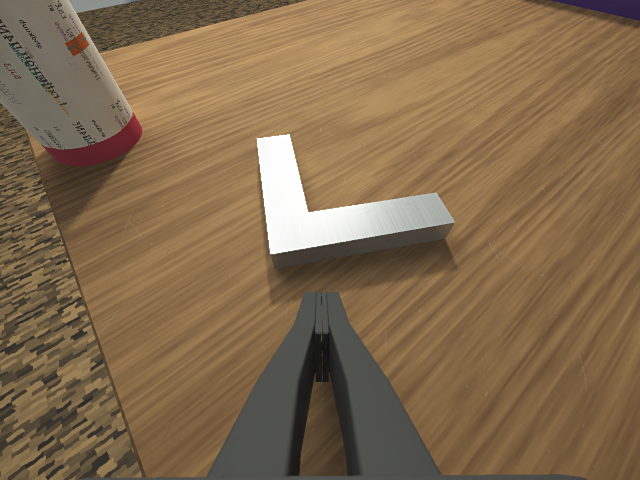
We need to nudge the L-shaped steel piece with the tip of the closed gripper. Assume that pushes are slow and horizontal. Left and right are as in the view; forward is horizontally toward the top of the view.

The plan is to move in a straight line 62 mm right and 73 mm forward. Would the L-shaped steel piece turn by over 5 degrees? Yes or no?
Yes

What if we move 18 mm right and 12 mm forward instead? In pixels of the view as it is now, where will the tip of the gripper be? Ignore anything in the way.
[357, 288]

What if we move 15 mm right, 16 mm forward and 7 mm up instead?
[353, 273]

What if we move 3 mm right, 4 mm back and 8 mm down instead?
[327, 326]
